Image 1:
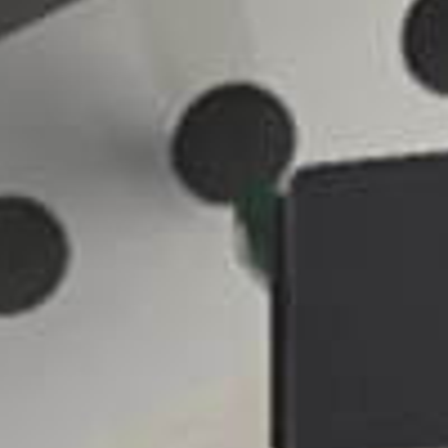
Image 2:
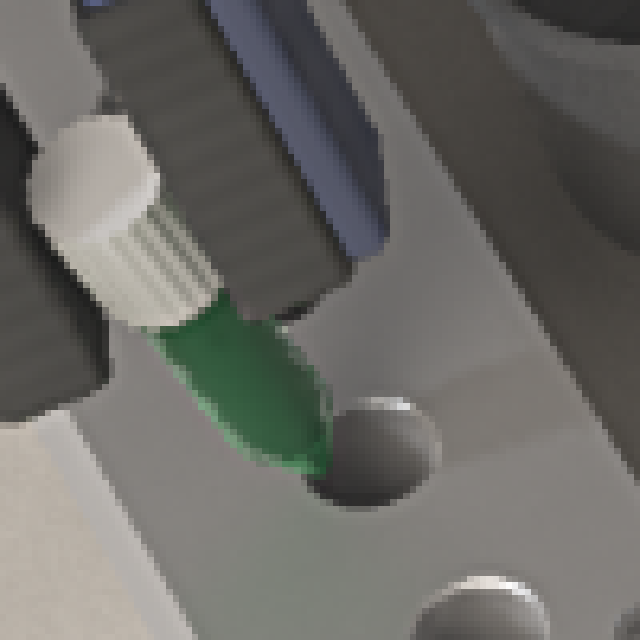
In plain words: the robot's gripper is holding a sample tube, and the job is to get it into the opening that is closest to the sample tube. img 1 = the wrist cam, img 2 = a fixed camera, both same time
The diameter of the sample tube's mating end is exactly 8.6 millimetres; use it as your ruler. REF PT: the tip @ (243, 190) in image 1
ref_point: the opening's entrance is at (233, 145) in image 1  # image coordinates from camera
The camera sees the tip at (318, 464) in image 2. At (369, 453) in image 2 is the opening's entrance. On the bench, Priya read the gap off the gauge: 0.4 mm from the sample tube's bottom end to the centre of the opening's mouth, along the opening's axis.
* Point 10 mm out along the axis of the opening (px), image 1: (266, 178)
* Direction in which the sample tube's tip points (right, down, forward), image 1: [-0.32, -0.52, 0.79]
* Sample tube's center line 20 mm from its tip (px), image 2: (215, 333)
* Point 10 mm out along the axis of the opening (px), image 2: (342, 366)
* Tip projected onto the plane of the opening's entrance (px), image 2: (319, 467)
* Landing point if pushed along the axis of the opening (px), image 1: (242, 189)
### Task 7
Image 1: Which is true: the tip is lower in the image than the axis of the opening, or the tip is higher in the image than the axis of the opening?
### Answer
Lower
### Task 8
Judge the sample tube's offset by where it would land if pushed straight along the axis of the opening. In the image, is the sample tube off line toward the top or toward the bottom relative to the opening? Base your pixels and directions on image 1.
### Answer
Toward the bottom
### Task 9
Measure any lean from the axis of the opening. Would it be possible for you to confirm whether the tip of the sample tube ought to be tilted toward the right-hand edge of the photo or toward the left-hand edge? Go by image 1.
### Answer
It ought to be tilted toward the right-hand edge.
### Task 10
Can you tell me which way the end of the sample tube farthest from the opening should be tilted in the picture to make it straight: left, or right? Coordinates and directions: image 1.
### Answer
Left
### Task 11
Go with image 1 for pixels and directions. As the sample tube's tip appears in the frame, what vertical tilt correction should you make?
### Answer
Tip tilted down
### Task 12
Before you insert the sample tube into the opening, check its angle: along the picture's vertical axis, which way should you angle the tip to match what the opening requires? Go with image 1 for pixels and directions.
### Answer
Down
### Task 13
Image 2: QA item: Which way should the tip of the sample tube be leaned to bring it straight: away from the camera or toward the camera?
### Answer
The tip should be leaned 7° toward the camera.
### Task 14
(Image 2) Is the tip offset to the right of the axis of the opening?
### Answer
No
